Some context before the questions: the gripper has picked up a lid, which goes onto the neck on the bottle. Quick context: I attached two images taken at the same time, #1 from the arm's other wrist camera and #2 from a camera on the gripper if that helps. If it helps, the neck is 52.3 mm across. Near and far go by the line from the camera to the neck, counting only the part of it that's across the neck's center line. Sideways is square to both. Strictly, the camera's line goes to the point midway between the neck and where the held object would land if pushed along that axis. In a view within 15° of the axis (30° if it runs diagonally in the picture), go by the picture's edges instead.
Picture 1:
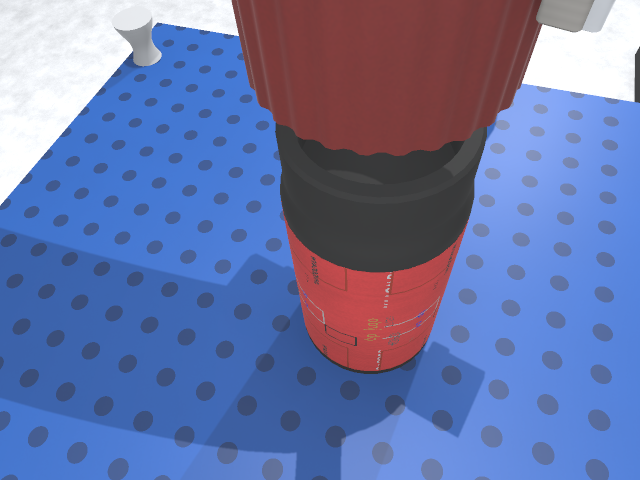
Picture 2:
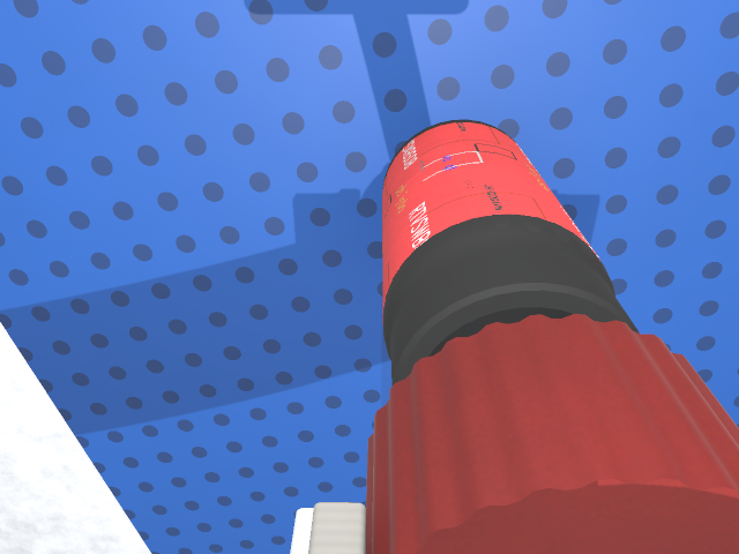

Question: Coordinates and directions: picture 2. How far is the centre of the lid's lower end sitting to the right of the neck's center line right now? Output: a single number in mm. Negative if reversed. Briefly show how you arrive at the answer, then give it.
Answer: Leading end at (535, 453), neck at (519, 395)
Gap along the axis ≈ 16.8 mm
Pushed straight on, it lands at (516, 390)
Its miss has a component of 1.9 px to the left
Scale that way ≈ 4.98 px/mm
Offset = 1.9 / 4.98 = 0.4 mm
So: -0.4
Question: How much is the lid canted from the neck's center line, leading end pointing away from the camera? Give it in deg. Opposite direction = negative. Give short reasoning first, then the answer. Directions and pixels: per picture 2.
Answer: Leading end at (535, 453)
10 mm back along its center line: (549, 500)
If it were straight, that would be at (549, 500)
The difference has a component of 0.0 px nearer to the camera
At about 4.09 px/mm, that's 0.0 / 4.09 = 0.0 mm
Its back end leans asin(0.0 / 10) = 0° that way
So: 0
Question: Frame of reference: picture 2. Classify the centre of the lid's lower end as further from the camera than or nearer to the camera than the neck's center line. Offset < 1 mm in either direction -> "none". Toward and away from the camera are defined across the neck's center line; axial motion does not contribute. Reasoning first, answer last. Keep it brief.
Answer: Picture 2: leading end at (535, 453), neck at (519, 395)
Picture 1: leading end at (382, 55), neck at (379, 117)
Let g be the gap along the axis, d the offset away from picture 2's camera, and s the offset to the right in picture 2
s ≈ -0.4 mm
In picture 2 it looks 10.5 mm out along the axis: 0.68 g + 0.73 d = 10.5
In picture 1 it looks 13.3 mm out along the axis: 0.74 g - 0.67 d - 0.06 s = 13.3
Solving: g = 16.8 mm, d = -1.3 mm
So: Nearer
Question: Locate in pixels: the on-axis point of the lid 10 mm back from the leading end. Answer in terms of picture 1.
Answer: (384, 13)
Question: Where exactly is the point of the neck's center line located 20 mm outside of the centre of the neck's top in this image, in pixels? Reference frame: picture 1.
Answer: (383, 46)
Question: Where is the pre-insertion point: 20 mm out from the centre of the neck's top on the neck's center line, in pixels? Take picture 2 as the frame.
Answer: (543, 472)
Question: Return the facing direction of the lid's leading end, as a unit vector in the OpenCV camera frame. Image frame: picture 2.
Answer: [0.02, -0.50, 0.87]
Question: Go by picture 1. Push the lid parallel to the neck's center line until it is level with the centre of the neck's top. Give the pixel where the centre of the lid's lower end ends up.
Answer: (378, 113)
